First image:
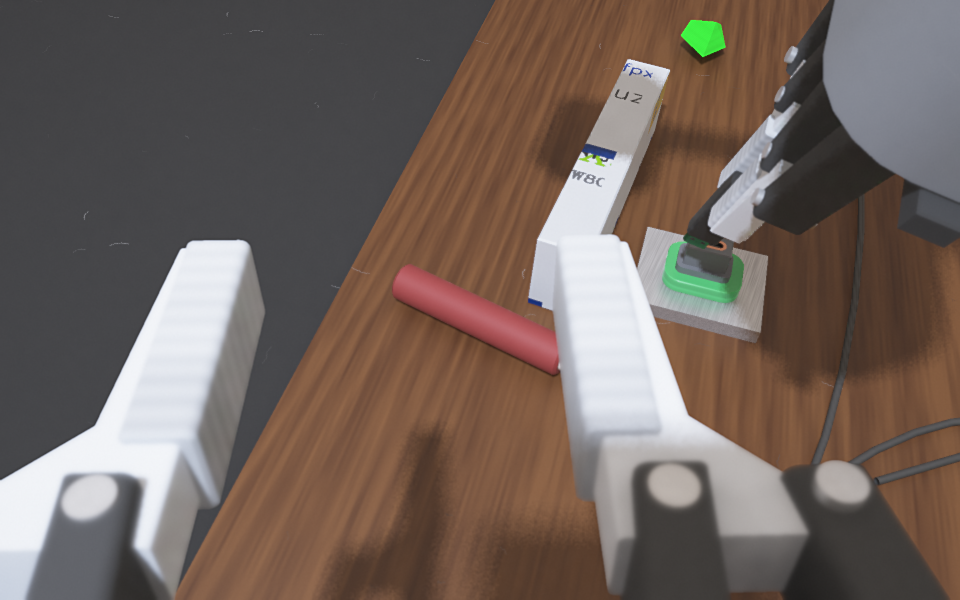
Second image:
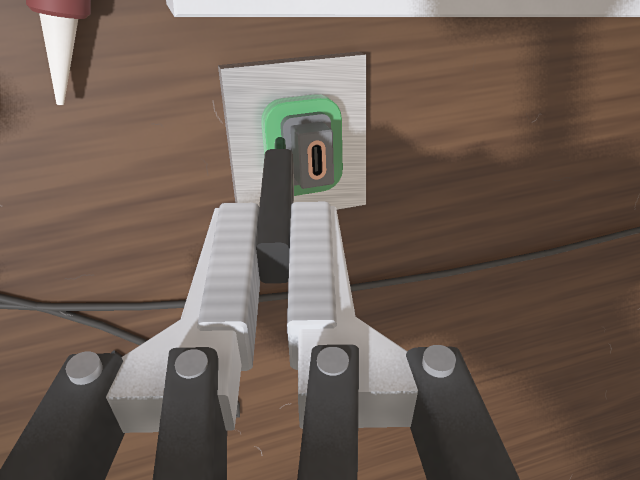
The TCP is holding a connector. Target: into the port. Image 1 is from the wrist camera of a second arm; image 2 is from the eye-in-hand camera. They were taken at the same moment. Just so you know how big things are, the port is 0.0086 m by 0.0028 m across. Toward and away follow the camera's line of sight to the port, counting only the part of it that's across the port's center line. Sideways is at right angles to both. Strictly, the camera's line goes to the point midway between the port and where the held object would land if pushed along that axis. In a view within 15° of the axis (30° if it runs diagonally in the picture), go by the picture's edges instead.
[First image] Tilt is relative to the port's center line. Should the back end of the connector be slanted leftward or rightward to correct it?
It should be slanted leftward.

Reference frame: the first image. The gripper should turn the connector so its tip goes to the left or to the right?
So the tip goes to the right.

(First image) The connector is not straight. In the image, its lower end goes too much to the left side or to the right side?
left

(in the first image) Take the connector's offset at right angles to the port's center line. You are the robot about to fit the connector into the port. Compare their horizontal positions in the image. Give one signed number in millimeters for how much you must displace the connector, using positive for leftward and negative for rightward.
-5 mm

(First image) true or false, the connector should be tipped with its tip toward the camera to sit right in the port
true

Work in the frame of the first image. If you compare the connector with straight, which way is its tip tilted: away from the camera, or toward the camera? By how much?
Away from the camera, 15 degrees

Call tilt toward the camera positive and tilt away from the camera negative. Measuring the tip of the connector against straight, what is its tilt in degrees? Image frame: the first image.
-15°

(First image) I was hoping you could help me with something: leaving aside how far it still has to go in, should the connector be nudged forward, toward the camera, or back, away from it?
back
